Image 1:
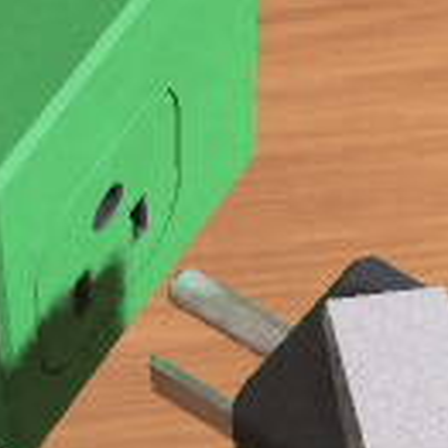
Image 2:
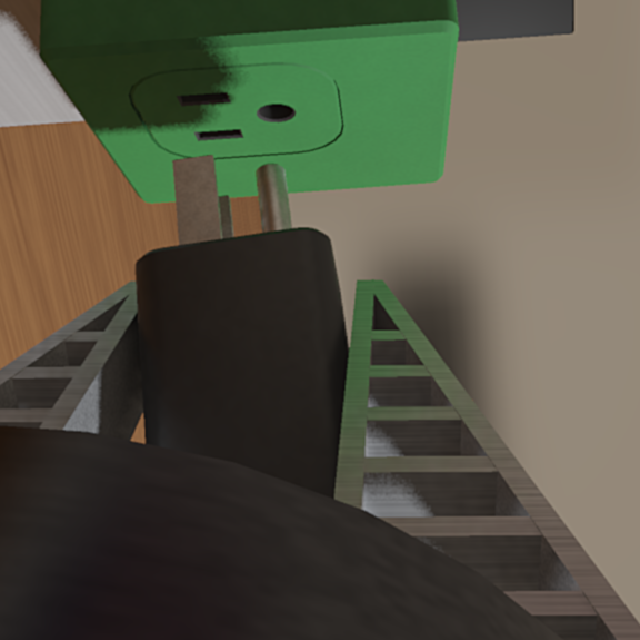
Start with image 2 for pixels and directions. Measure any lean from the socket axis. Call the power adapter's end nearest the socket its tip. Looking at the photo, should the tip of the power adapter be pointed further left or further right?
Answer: It should be pointed further right.
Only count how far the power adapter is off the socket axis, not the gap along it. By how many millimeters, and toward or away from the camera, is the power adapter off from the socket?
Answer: 4.1 mm toward the camera.
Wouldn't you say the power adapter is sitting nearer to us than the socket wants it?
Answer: Yes
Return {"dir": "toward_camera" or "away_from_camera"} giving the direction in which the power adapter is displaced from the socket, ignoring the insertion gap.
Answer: {"dir": "toward_camera"}
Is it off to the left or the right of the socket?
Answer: left
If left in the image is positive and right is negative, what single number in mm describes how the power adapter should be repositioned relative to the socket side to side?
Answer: -1.6 mm
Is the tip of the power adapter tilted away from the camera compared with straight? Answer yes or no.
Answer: yes
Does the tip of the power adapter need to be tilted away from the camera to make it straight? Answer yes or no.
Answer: no
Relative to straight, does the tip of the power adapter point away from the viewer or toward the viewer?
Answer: away
